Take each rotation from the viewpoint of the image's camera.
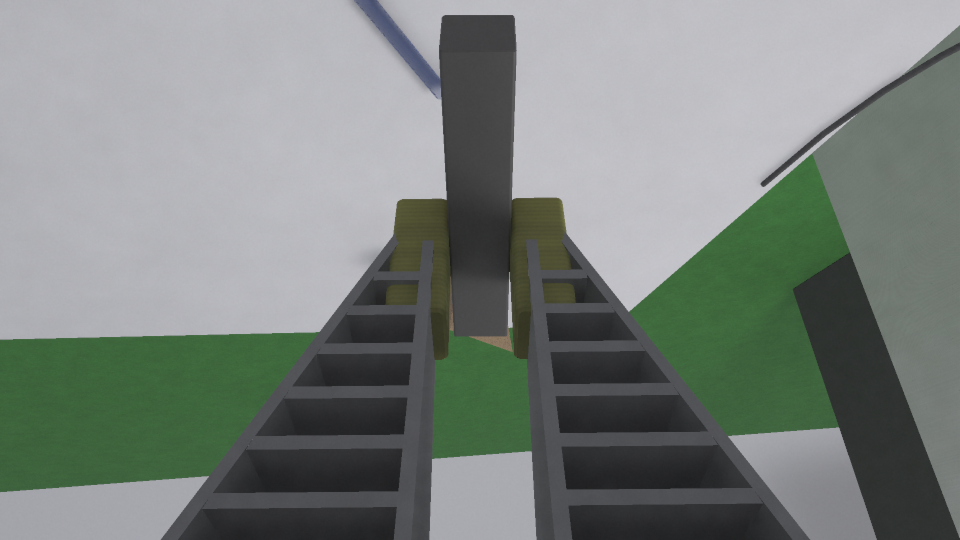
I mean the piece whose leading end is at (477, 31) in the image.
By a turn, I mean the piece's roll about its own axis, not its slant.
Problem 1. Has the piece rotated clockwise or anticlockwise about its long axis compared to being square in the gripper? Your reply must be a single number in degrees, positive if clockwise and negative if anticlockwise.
0.7
